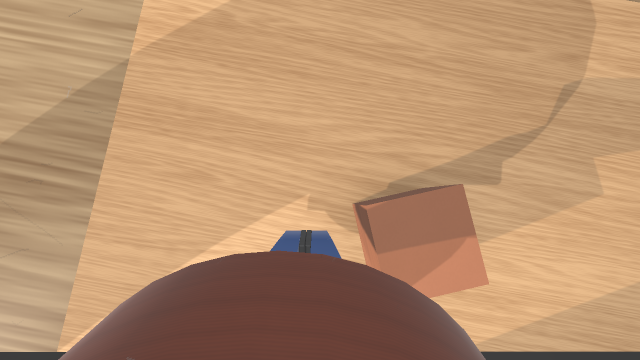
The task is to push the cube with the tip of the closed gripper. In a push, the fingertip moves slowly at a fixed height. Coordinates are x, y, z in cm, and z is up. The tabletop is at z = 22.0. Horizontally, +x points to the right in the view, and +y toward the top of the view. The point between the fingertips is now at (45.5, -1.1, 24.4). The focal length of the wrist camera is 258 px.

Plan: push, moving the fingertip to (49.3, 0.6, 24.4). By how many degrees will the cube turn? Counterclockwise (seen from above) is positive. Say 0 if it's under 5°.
-35
